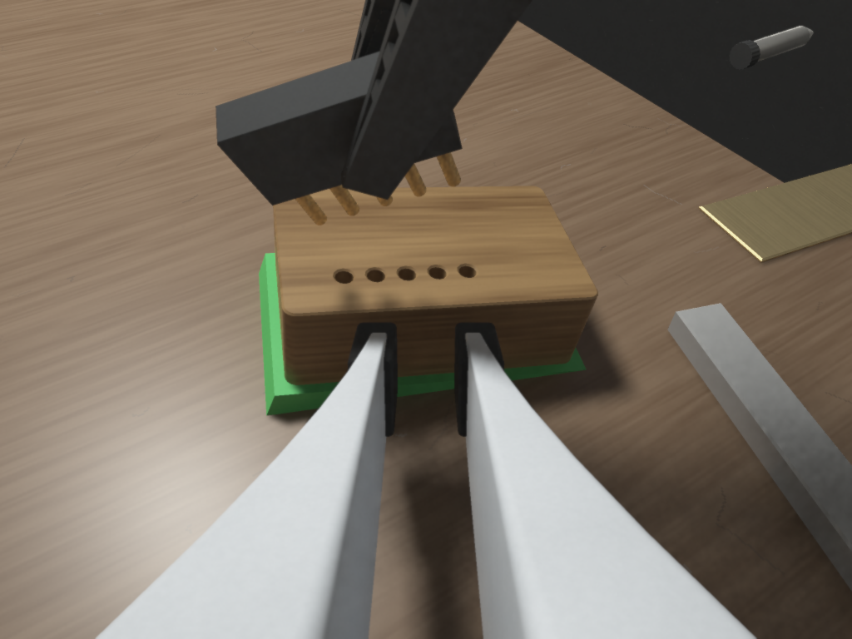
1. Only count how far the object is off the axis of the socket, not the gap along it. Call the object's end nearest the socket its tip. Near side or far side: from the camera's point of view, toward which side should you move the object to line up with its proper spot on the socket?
Far side
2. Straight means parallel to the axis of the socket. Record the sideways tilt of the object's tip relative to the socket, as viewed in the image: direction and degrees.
Right, 20°
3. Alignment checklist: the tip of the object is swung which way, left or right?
right
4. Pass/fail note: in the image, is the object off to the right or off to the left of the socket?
Off to the left
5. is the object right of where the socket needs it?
no
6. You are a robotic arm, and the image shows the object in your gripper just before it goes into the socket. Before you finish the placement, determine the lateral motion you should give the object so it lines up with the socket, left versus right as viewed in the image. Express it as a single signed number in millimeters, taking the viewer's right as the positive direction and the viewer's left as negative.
+7.2 mm
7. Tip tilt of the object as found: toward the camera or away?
As found, the tip is tilted 25° away from the camera.
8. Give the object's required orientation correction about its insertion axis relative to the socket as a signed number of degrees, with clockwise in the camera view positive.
-4°
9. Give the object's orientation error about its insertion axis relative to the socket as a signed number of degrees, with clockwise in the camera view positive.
4°
